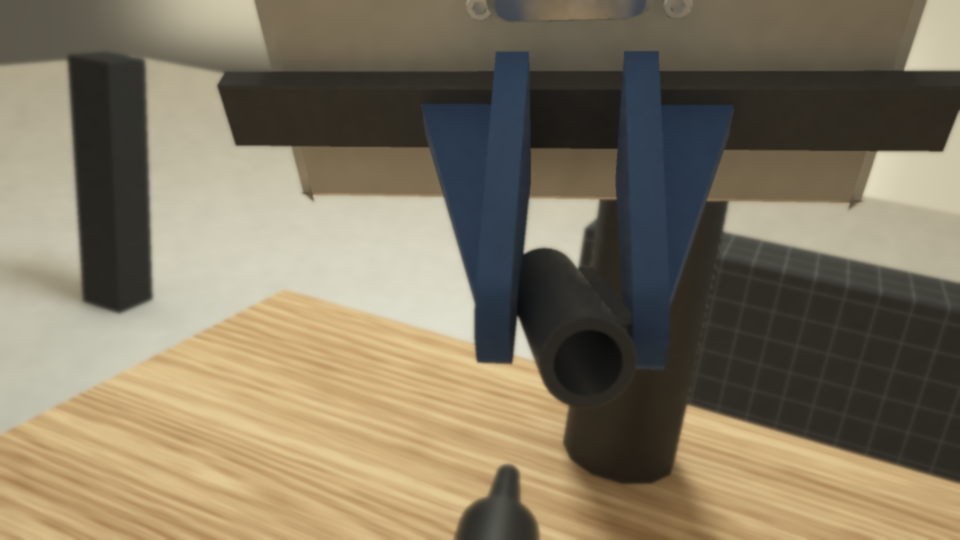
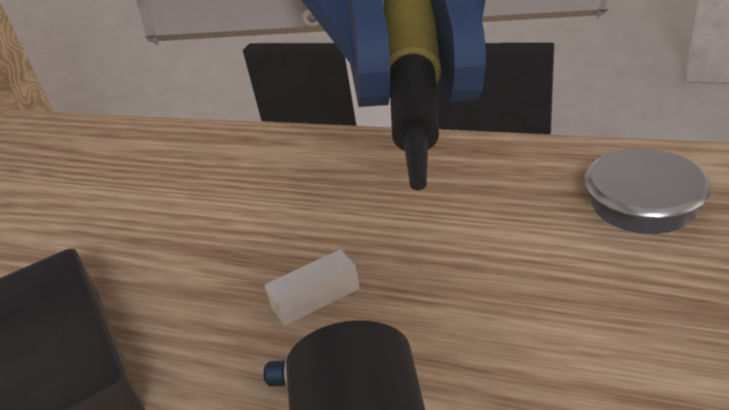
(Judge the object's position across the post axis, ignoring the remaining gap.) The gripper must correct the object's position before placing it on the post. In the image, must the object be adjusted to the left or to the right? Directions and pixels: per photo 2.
To the right
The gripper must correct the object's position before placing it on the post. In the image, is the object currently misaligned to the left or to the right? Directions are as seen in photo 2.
To the left
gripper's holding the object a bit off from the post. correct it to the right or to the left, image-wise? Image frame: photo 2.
to the right
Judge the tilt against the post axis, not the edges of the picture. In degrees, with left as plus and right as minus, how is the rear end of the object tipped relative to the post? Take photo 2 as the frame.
-10°
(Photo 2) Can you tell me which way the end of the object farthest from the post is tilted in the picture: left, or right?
Right
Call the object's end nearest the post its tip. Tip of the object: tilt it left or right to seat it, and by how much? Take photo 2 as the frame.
Right by 10°
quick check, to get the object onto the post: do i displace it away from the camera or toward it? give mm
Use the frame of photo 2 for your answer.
away from the camera, 2.0 mm
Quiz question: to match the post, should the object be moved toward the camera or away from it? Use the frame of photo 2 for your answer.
Away from it
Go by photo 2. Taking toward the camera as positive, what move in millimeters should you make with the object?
-2.0 mm
